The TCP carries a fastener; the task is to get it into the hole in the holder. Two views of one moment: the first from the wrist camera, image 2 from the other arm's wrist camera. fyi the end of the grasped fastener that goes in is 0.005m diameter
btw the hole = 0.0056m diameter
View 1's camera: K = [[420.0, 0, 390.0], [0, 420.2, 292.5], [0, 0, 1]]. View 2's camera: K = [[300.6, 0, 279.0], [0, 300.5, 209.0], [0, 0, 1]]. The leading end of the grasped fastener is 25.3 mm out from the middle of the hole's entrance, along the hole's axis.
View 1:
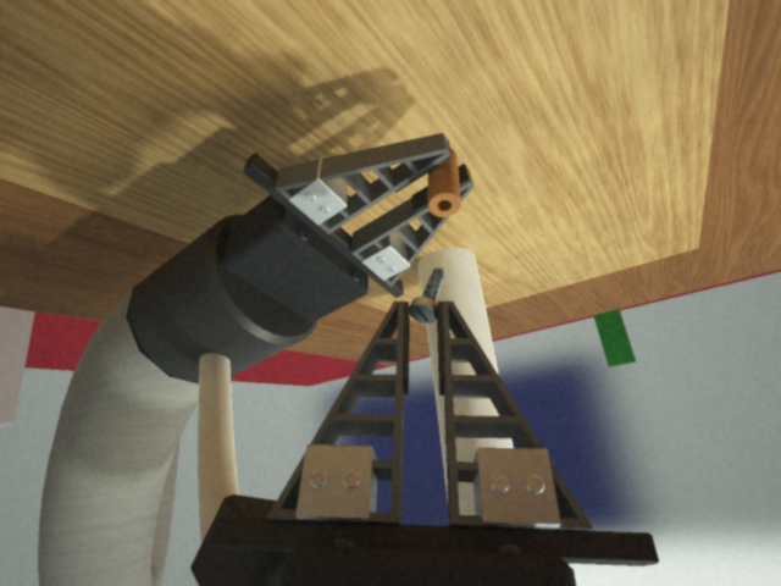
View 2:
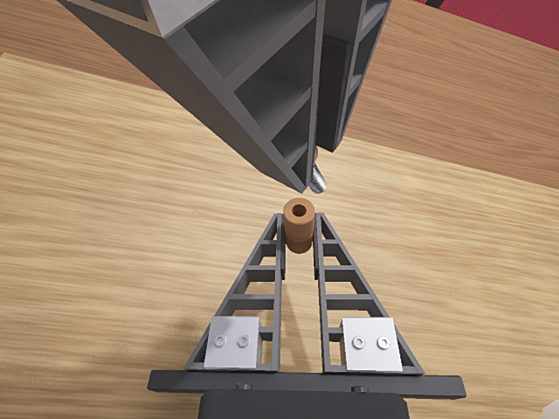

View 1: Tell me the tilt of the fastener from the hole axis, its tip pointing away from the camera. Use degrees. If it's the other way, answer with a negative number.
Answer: +12
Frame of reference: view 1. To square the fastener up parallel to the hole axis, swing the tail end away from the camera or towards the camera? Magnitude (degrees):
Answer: Away, 12°
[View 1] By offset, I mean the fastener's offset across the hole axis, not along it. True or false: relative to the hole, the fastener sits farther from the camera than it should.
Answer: True
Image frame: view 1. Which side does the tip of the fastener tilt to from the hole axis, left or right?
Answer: Right
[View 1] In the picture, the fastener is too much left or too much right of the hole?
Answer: Too much left
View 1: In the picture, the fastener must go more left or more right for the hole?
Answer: More right
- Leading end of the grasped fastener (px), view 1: (439, 272)
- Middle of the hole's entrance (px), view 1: (444, 205)
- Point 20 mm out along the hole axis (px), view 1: (446, 245)
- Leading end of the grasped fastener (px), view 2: (318, 186)
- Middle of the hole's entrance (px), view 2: (299, 210)
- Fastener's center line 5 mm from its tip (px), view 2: (314, 179)
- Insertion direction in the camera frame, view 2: [0.06, 0.51, 0.86]
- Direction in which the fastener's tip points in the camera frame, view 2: [0.37, 0.36, 0.86]
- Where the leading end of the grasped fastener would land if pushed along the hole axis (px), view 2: (315, 225)
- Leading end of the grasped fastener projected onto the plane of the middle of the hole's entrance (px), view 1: (437, 222)
